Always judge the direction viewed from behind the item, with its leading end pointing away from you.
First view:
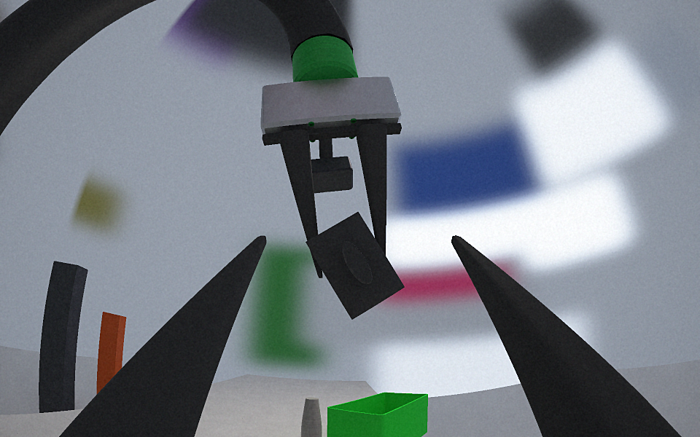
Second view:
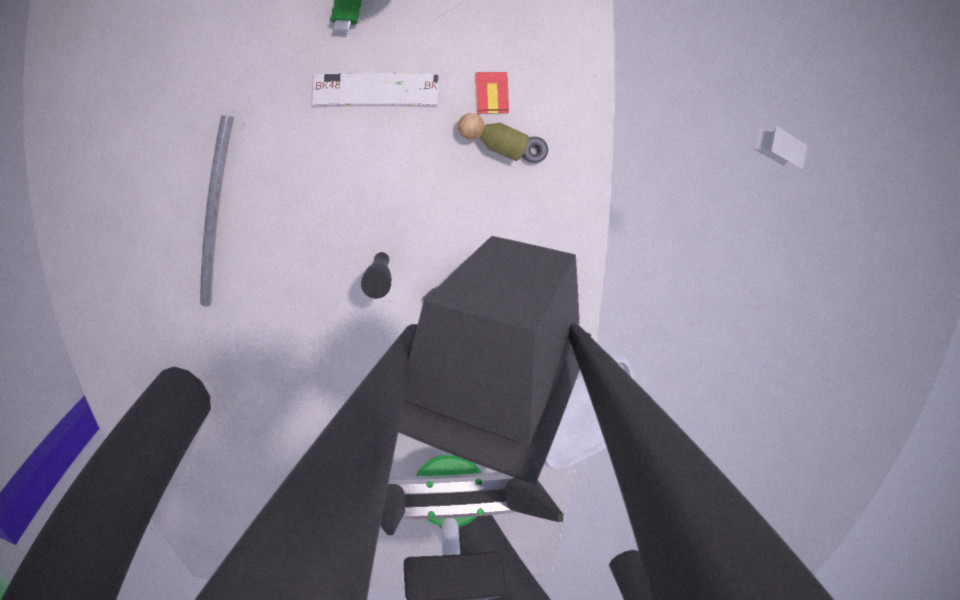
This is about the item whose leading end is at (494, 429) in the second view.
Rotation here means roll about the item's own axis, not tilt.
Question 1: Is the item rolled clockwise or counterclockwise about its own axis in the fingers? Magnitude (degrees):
clockwise, 24 degrees
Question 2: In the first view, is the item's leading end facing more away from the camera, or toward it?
toward
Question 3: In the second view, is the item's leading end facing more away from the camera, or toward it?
away
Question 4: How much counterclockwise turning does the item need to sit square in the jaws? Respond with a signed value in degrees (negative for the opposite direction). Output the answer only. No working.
24
